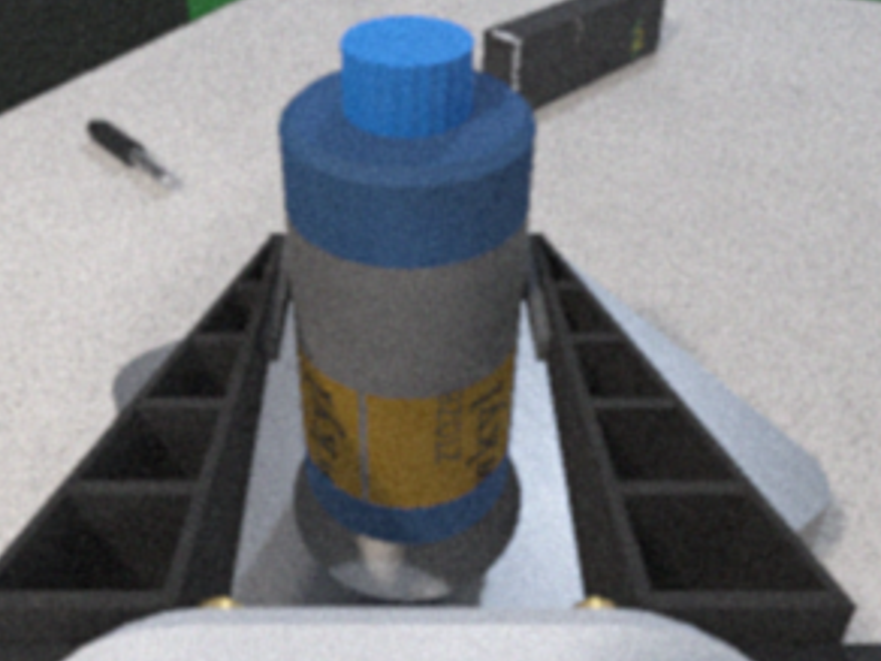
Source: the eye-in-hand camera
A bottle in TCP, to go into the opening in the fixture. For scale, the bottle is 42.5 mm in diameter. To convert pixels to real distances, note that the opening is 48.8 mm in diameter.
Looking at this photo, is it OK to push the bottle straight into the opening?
Yes. It's lined up and straight, so push it straight in.
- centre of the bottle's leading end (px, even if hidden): x=407, y=457
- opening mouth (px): x=407, y=487
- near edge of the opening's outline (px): x=407, y=600
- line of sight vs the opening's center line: 38°
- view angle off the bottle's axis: 40°
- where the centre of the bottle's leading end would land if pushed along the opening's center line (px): x=407, y=480
